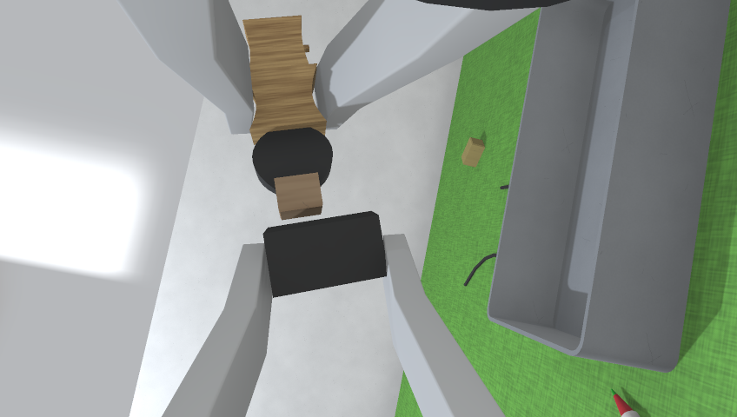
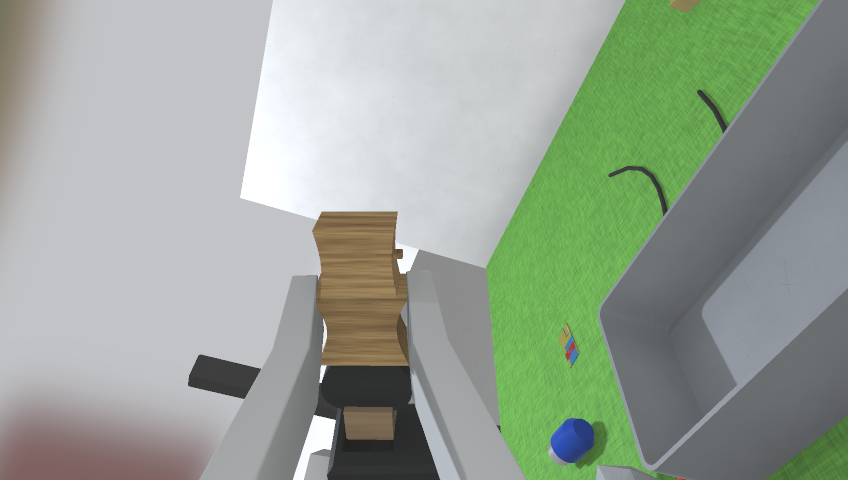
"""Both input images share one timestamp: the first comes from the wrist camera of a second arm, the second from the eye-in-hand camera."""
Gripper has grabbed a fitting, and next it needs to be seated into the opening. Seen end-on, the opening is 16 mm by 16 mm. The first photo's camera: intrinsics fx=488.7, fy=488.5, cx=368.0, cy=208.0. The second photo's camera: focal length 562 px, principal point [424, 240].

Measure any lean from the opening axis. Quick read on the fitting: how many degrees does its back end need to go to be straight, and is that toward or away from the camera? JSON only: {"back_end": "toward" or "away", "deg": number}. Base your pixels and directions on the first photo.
{"back_end": "toward", "deg": 7.7}
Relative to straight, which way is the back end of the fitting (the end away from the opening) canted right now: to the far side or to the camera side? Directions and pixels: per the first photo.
Far side
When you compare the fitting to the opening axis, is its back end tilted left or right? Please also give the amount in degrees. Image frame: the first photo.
0.7 degrees right
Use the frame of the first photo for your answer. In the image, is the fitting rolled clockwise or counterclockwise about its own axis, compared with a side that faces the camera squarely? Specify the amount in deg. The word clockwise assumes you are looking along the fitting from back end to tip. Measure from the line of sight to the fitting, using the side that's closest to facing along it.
1.4 degrees counterclockwise
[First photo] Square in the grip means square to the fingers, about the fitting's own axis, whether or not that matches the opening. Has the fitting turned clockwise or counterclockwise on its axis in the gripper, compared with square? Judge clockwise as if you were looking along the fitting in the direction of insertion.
clockwise
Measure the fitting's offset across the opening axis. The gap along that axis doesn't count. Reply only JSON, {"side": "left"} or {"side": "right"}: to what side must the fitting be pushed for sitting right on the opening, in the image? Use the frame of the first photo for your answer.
{"side": "left"}
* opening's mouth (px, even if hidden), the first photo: [298, 224]
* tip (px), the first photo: [301, 213]
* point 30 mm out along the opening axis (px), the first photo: [285, 144]
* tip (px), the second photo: [372, 423]
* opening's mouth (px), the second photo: [369, 429]
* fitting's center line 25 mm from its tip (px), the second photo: [368, 364]
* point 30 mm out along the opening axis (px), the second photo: [360, 369]
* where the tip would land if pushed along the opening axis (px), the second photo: [373, 430]
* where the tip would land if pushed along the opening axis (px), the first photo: [303, 223]
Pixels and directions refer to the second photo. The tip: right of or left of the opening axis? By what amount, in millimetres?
2 mm right
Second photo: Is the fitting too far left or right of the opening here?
right
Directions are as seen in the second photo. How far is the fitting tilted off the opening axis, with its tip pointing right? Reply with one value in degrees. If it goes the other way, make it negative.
-2.6
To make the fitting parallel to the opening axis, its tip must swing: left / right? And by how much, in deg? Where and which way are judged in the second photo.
2.6 degrees right
